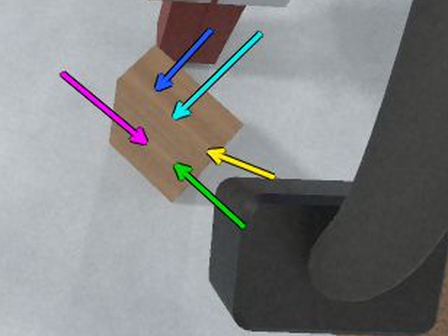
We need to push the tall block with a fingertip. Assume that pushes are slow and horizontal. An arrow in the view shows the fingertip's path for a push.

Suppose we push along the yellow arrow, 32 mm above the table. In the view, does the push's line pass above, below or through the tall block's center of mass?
Through it

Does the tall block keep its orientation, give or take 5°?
Yes
